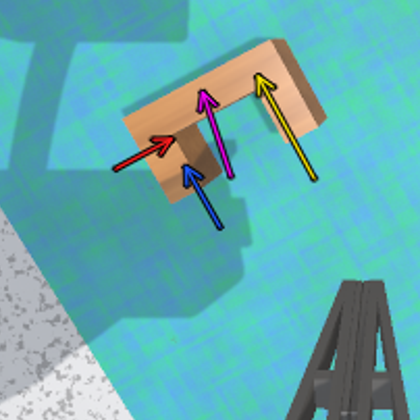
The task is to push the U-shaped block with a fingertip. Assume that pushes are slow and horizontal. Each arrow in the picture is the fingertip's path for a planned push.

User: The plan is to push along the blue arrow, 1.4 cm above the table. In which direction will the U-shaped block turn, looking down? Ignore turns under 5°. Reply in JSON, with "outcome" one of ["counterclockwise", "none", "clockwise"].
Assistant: {"outcome": "clockwise"}
